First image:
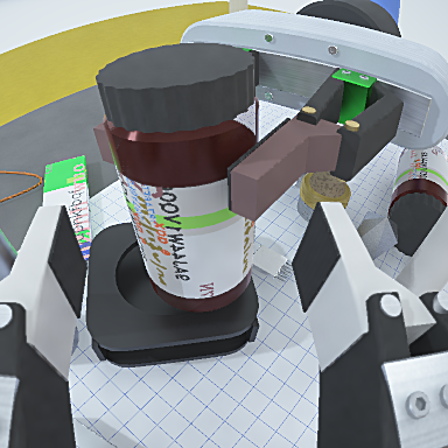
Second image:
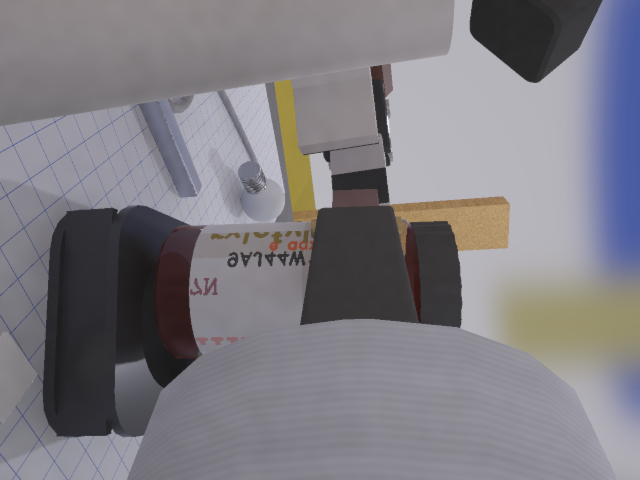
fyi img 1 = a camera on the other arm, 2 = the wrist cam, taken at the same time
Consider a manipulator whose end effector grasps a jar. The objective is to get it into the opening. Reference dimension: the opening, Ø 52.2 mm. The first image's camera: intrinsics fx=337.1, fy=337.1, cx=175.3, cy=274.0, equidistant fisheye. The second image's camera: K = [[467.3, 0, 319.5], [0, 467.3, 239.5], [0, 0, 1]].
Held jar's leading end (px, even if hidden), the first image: (200, 270)
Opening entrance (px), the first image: (167, 269)
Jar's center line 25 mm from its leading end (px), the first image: (196, 232)
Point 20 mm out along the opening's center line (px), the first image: (163, 241)
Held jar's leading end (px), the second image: (178, 291)
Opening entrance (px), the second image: (175, 319)
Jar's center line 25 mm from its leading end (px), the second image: (248, 289)
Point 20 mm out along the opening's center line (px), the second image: (225, 317)
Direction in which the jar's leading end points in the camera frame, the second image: [-1.00, 0.03, 0.08]
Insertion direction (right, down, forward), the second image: [-0.99, 0.06, 0.14]
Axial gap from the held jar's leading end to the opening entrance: 0.83 cm
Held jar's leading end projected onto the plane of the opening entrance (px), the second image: (157, 292)
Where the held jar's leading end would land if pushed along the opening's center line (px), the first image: (200, 281)
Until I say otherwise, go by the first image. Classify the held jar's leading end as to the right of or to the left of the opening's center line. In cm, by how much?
1.58 cm right
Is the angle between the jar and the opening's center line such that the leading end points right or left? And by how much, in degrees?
4° right
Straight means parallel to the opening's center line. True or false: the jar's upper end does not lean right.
true
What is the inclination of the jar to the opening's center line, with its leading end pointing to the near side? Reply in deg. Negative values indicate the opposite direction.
1
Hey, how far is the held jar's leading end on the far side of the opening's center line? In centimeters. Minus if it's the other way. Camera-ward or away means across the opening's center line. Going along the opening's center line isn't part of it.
-0.86
